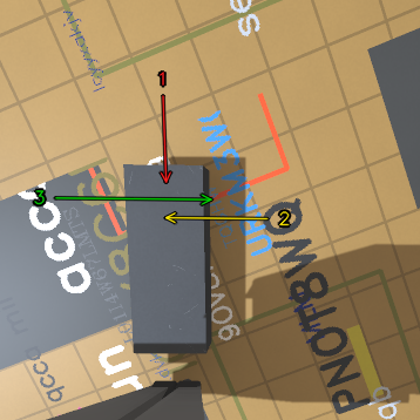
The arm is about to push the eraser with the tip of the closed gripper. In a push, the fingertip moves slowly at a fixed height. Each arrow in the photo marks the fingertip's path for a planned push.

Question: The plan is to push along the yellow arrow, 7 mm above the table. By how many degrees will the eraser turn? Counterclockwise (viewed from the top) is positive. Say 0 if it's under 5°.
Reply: 34

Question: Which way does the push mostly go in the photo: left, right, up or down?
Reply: left

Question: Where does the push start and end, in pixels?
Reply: From [267, 218] to [165, 217]
